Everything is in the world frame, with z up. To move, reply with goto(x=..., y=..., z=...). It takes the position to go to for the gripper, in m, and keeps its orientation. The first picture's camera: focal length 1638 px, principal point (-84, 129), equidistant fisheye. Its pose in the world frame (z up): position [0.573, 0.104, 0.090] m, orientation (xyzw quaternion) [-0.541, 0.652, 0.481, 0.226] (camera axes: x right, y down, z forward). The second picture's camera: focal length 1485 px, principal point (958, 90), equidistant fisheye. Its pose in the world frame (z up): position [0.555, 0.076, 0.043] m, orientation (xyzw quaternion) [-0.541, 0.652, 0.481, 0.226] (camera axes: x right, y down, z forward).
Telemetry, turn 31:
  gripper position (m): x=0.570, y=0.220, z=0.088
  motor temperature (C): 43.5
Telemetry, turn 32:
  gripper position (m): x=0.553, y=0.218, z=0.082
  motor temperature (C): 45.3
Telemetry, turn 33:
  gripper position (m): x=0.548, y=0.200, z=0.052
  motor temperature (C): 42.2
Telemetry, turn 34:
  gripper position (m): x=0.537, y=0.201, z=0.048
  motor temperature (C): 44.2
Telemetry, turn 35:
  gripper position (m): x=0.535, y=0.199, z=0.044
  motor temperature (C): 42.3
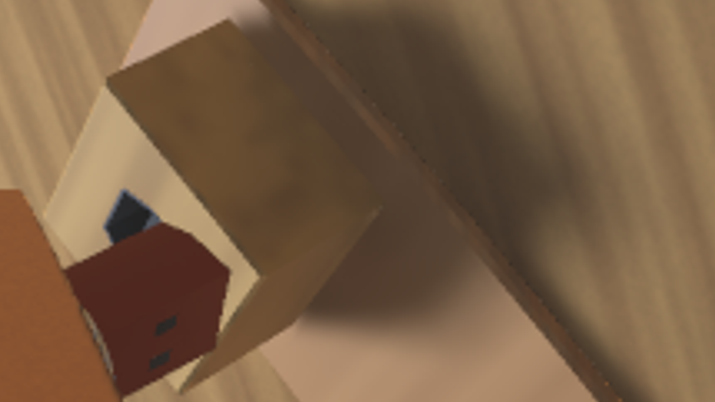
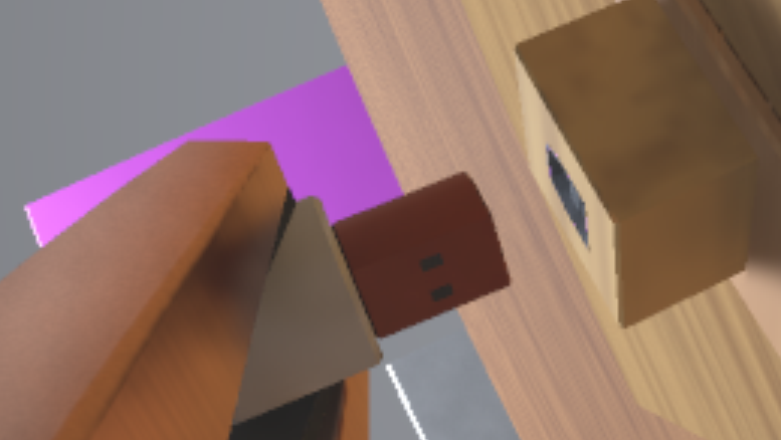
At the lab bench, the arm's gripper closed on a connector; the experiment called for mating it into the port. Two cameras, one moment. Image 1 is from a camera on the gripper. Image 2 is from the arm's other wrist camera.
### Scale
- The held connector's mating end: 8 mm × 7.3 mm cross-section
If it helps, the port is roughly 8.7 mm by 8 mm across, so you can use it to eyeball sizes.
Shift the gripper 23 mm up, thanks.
goto(x=0.535, y=0.199, z=0.067)
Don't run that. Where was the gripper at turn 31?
x=0.570, y=0.220, z=0.088
